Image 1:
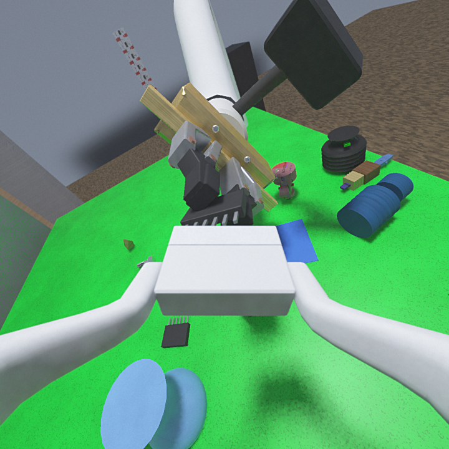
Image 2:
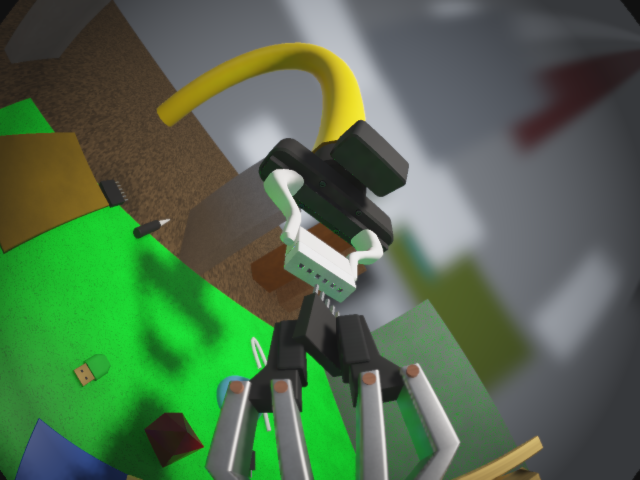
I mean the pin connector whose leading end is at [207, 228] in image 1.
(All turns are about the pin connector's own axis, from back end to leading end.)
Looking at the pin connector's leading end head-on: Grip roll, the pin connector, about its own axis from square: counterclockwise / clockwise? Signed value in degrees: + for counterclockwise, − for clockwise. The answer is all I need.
-28

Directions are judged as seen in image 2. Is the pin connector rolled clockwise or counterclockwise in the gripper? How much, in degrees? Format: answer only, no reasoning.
Counterclockwise, 28°

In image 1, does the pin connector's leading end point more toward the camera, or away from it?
Toward

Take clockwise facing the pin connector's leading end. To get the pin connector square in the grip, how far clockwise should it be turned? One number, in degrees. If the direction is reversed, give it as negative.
-28

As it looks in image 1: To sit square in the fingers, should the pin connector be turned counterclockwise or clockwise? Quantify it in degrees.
Counterclockwise, 28°
